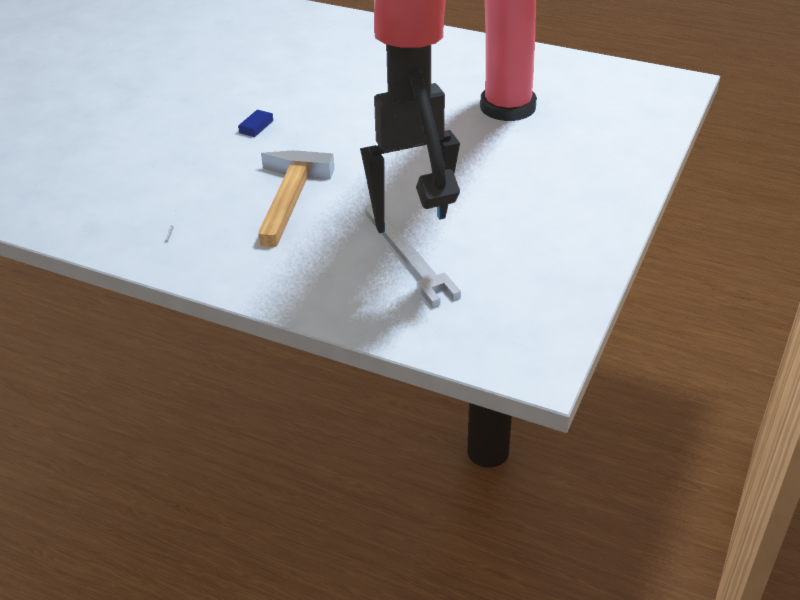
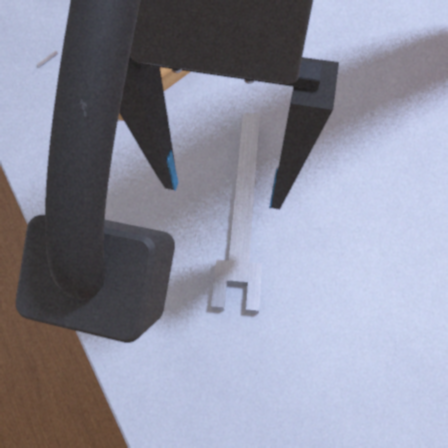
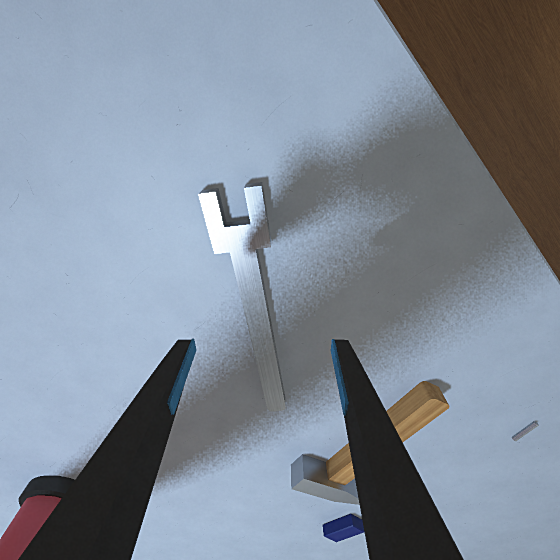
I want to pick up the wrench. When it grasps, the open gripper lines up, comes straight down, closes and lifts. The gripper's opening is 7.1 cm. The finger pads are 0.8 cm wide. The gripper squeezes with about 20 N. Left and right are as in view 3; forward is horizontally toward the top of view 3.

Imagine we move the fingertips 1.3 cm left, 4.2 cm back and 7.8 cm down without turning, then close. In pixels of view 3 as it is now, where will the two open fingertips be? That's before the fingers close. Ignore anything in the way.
(211, 316) and (297, 316)

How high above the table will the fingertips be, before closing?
0.6 cm

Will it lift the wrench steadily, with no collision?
Yes.

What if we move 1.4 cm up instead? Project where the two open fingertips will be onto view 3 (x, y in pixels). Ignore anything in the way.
(188, 365) and (335, 365)

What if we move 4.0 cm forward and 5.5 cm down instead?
(208, 234) and (323, 234)

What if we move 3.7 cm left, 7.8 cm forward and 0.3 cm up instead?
(67, 195) and (253, 195)

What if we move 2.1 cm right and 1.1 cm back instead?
(238, 359) and (368, 360)

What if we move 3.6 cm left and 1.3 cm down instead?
(138, 328) and (264, 328)

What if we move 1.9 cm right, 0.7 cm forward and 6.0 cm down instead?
(244, 276) and (347, 276)

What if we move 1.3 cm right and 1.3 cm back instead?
(223, 362) and (353, 362)

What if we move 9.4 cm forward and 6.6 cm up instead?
(15, 196) and (437, 195)
